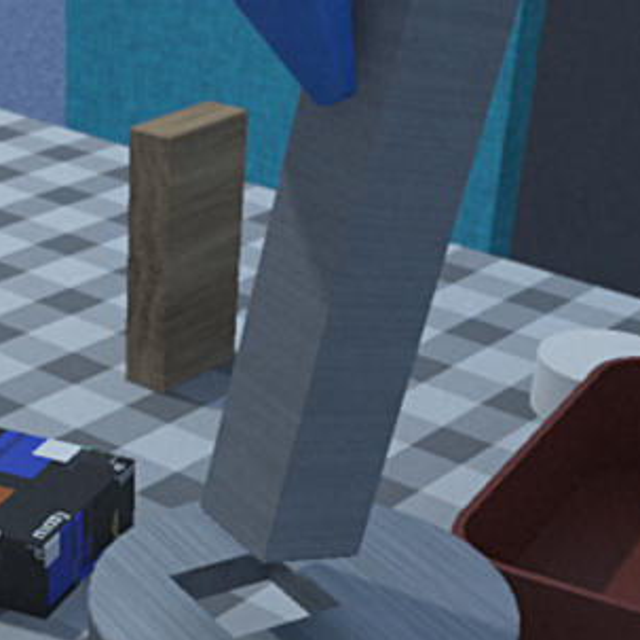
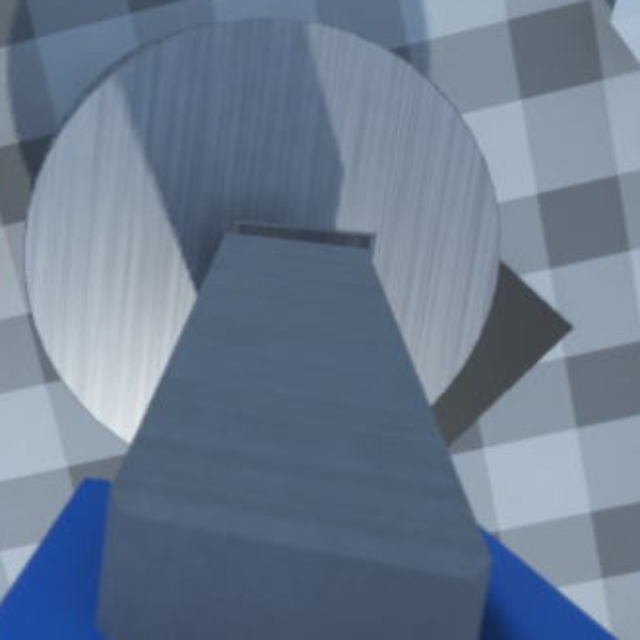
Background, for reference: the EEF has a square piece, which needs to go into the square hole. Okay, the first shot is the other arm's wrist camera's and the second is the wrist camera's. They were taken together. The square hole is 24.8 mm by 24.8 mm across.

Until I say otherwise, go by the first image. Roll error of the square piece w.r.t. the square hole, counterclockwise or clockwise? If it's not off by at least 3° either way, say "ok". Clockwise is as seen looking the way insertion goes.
ok

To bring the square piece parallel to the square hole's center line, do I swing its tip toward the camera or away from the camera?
away

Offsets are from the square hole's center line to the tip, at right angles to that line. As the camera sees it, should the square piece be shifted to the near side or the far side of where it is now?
the near side

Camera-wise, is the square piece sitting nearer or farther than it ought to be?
farther

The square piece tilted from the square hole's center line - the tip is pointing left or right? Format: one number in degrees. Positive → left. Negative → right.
9.9

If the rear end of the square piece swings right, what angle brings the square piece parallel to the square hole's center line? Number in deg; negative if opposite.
-9.9
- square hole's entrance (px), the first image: [254, 590]
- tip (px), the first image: [277, 535]
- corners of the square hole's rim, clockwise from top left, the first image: [172, 576], [271, 549], [337, 604], [235, 635]
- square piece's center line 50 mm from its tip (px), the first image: [339, 303]
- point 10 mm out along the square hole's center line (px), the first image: [256, 549]
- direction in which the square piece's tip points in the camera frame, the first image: [-0.20, 0.88, 0.44]
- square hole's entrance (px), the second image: [297, 294]
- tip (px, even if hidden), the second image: [287, 306]
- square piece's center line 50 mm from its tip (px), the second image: [283, 391]
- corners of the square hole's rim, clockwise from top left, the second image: [239, 224], [372, 236], [353, 362], [223, 350]
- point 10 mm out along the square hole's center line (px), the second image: [308, 307]
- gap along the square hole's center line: 12 mm
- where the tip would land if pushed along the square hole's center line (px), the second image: [274, 289]
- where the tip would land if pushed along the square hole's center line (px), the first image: [273, 586]

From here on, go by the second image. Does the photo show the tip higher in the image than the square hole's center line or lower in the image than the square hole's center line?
higher

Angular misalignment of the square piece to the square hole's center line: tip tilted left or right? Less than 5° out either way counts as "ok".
right

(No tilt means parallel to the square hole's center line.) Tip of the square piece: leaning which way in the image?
Right
